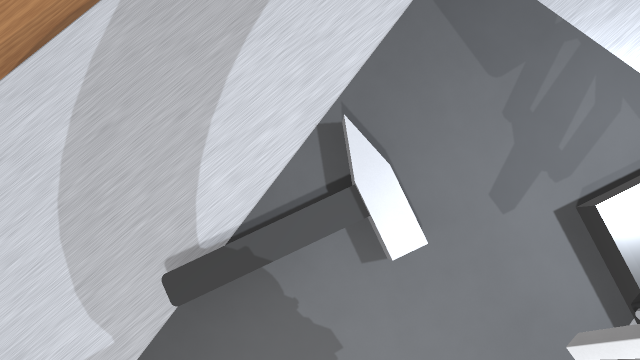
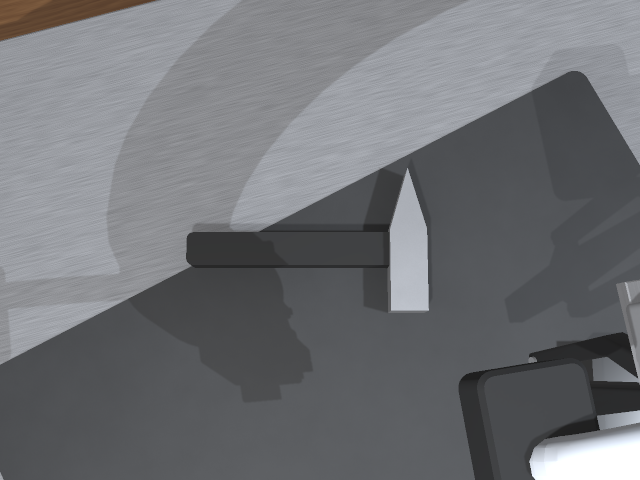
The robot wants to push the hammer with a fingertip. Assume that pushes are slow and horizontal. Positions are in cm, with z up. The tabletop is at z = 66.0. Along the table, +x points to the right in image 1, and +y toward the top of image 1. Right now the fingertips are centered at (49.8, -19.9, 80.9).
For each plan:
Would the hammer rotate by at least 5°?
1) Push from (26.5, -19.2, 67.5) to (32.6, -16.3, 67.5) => No.
